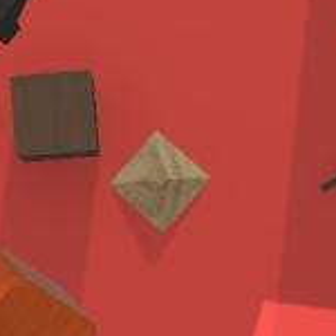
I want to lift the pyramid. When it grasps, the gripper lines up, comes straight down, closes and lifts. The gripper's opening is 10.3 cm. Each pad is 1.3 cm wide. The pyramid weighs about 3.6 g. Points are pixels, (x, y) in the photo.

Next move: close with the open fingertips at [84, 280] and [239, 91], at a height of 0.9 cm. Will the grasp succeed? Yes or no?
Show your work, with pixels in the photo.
Way in: clear.
The fingers overlap it by 0.7 cm from their tips.
They meet a corner or a slope.
That's too steep for friction to hold.
Answer: No
